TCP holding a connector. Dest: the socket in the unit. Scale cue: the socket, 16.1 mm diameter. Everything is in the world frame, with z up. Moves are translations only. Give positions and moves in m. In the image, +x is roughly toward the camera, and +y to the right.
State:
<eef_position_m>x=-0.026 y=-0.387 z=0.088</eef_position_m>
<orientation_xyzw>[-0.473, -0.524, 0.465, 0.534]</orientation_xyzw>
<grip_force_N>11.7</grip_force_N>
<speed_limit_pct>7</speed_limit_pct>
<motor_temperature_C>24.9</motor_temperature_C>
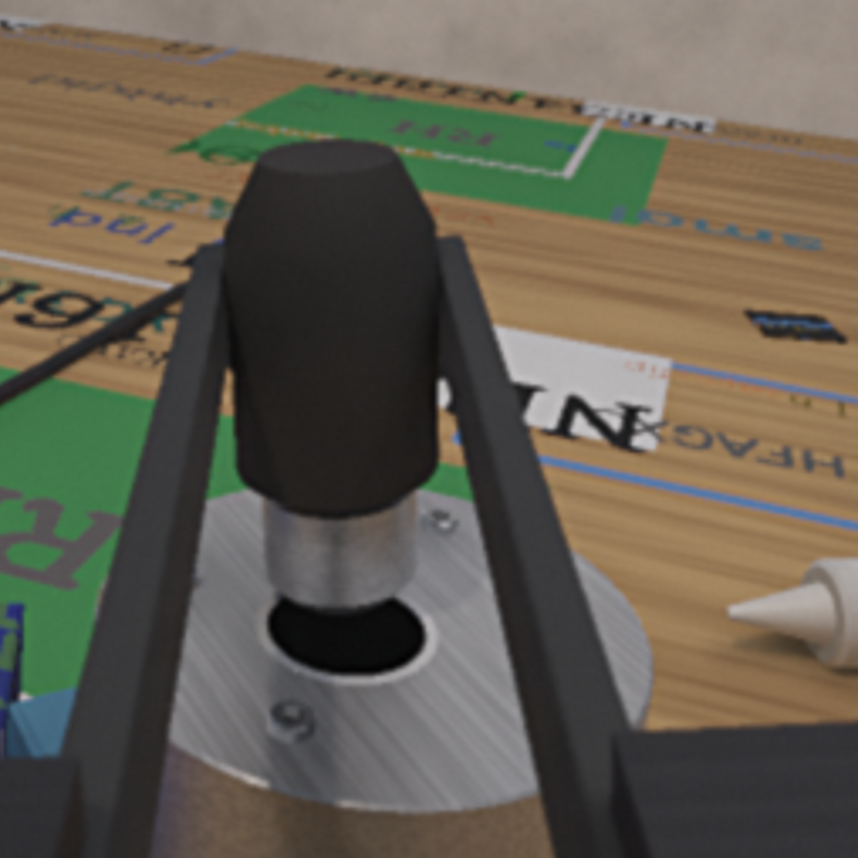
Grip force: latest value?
11.7 N
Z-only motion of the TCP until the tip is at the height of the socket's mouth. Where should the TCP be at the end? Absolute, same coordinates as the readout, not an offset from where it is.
x=-0.026 y=-0.387 z=0.086
